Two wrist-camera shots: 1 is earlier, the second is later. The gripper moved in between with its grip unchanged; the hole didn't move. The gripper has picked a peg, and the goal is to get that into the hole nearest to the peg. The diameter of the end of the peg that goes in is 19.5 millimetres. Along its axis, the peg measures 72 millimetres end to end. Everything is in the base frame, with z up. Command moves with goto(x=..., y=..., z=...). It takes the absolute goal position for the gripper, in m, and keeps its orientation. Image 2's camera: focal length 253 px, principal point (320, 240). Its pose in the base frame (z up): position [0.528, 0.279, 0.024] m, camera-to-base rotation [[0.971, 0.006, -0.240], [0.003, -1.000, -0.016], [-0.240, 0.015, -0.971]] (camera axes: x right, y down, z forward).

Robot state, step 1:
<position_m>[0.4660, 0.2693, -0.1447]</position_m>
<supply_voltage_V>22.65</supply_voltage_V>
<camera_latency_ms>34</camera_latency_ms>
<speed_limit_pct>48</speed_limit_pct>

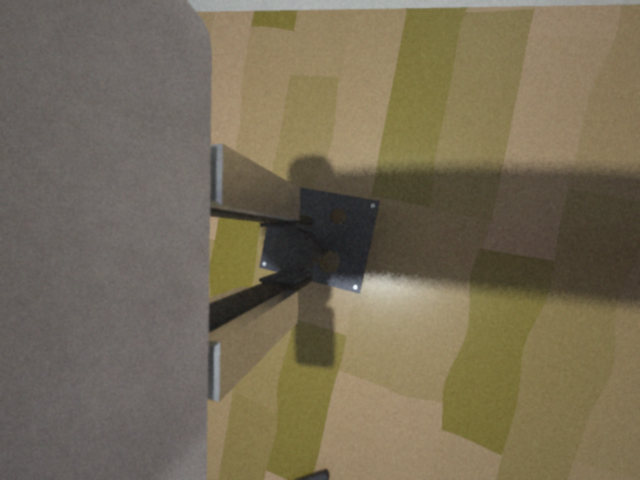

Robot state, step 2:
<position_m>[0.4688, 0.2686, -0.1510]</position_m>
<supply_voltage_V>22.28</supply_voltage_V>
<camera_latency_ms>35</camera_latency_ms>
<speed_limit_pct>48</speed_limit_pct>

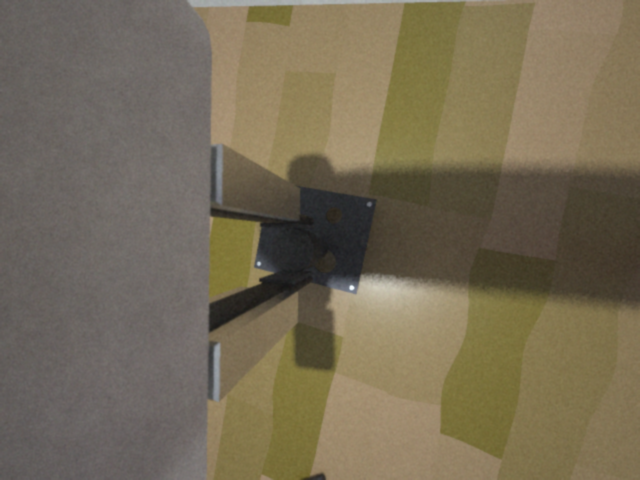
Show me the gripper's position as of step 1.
[0.4660, 0.2693, -0.1447]
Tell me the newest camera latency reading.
35 ms
